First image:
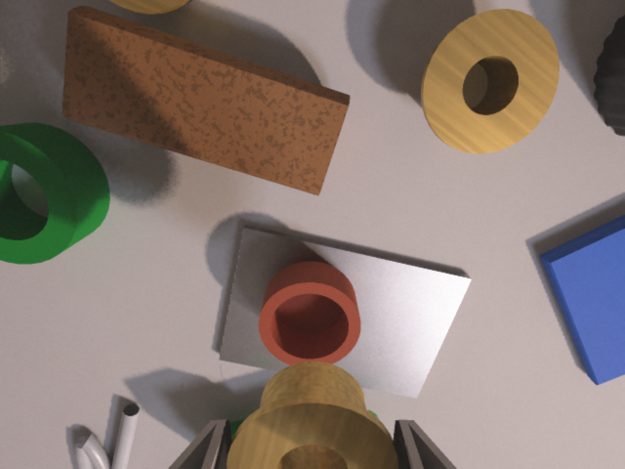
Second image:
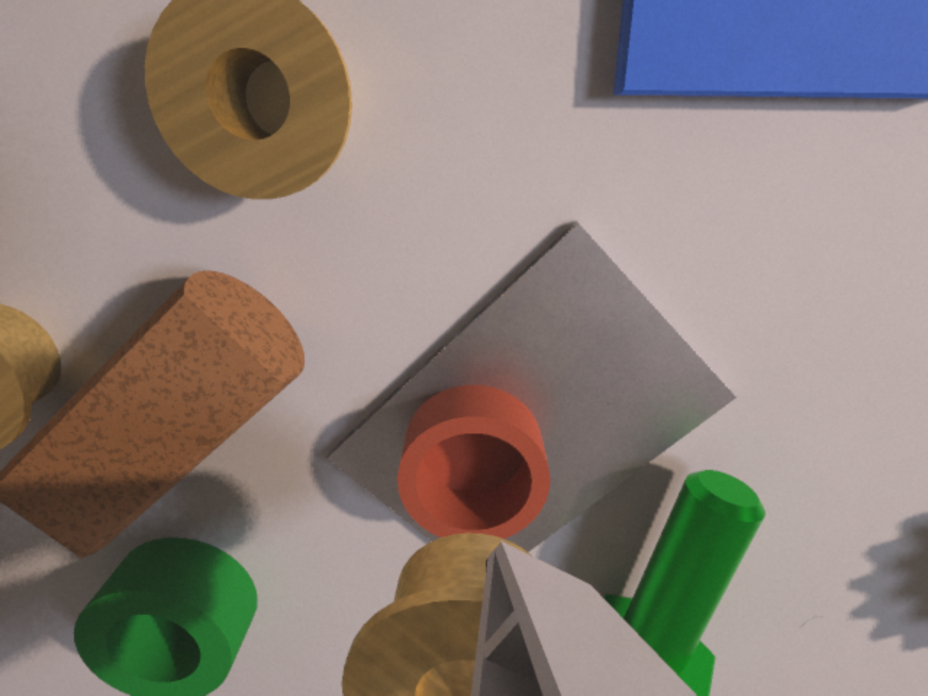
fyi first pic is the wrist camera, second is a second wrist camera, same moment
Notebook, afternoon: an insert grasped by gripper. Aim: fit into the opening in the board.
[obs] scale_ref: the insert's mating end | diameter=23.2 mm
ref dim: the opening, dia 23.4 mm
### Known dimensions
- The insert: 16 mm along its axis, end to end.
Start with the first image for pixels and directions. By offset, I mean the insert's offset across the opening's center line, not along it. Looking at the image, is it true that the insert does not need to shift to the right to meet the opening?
Yes
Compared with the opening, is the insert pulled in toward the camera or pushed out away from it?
Pulled in
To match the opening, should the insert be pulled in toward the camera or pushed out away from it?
Pushed out
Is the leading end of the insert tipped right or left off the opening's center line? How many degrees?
0 degrees
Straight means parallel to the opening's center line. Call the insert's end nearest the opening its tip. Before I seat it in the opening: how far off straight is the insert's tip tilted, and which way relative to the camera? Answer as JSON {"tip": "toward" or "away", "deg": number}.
{"tip": "away", "deg": 3}
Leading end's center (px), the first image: (312, 404)
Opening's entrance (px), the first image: (309, 327)
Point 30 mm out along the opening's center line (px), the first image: (308, 408)
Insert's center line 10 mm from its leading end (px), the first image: (312, 442)
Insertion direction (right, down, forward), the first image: [0.00, -0.37, 0.93]
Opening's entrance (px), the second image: (473, 483)
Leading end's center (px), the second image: (473, 596)
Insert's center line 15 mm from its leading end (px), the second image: (468, 689)
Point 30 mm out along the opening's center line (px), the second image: (474, 604)
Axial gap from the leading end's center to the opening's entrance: 30 mm
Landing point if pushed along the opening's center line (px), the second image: (473, 478)
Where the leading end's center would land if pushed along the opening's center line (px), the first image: (312, 325)
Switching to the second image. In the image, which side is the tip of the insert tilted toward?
Right
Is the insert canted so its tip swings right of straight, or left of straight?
Right
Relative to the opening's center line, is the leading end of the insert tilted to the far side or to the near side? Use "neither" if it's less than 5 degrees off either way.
neither
